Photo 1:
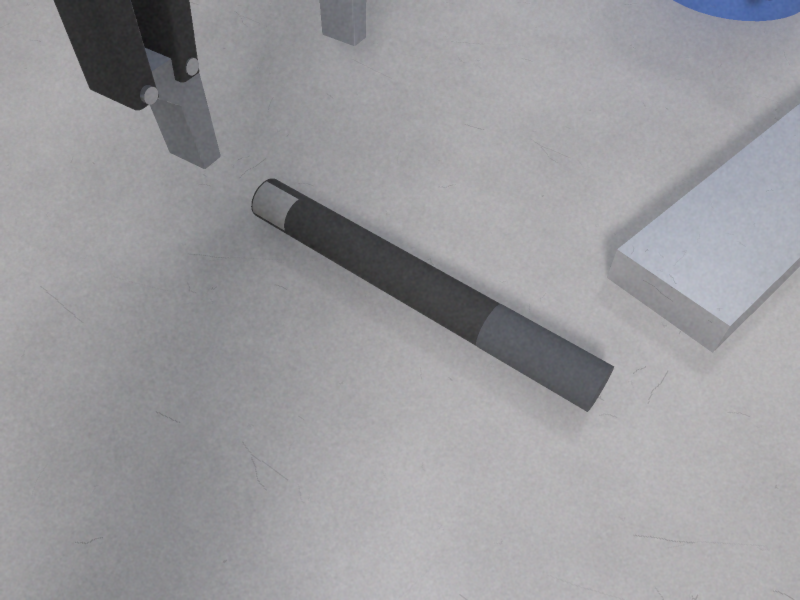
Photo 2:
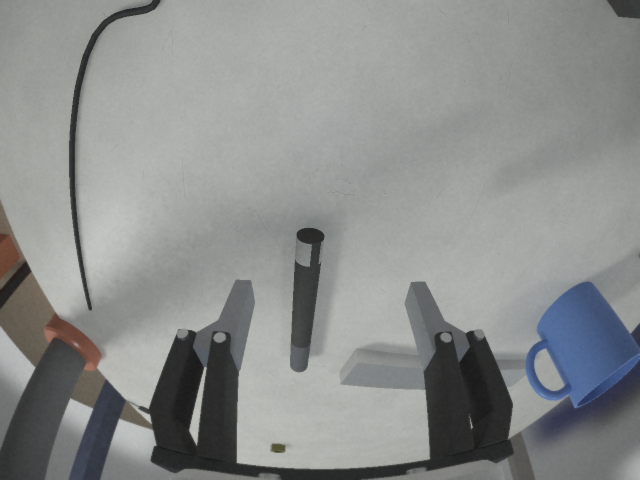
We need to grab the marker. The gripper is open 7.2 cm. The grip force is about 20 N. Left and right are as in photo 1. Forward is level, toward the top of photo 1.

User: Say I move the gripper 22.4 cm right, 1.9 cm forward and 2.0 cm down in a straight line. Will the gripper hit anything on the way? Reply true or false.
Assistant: false
